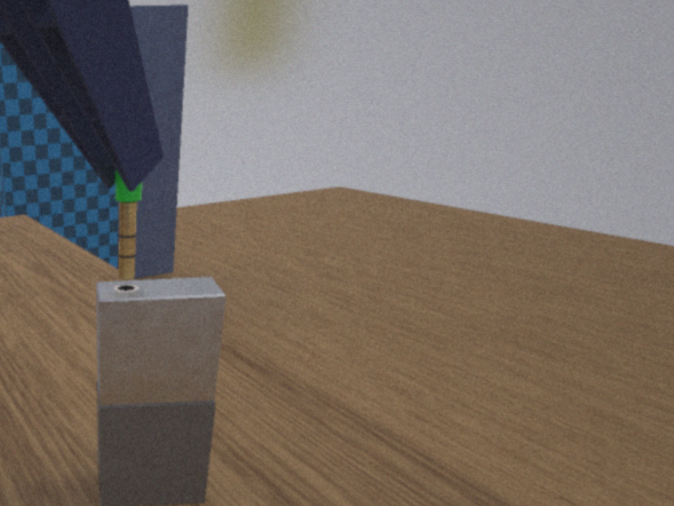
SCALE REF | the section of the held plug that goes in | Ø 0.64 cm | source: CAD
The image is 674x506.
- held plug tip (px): (126, 279)
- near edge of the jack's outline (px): (126, 290)
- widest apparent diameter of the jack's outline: 17 px
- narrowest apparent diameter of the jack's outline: 5 px
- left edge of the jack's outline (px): (117, 288)
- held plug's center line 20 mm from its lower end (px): (127, 227)
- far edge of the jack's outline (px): (126, 285)
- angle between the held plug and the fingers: 35°
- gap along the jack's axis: 1.7 mm
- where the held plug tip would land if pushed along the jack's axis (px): (126, 283)
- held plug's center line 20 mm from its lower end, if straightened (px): (127, 227)
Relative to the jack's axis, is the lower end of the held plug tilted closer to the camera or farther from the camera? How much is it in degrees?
1° closer
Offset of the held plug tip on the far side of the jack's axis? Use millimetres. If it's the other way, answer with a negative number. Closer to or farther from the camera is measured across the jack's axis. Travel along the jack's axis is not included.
6.3
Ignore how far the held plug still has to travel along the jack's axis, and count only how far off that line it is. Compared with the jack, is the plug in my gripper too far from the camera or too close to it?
It's too far from the camera.
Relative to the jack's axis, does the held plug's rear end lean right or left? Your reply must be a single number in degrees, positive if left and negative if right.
-1
